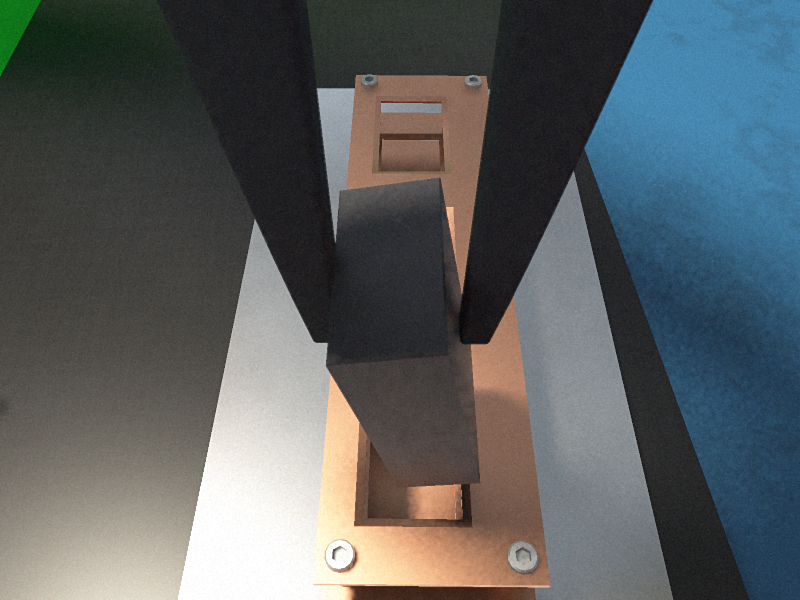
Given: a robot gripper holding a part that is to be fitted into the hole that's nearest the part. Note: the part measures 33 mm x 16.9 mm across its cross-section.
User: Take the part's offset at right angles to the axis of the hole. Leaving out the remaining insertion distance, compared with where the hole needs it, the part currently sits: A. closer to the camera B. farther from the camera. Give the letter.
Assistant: A

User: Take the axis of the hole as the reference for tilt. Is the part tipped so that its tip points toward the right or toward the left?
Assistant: Its tip points toward the right.

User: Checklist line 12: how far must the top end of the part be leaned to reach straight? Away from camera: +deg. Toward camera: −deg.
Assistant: 3°

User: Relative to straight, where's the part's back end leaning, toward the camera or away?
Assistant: It's leaning toward the camera.

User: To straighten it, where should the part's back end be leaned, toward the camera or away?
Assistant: It should be leaned away from the camera.

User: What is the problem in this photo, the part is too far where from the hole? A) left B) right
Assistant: B
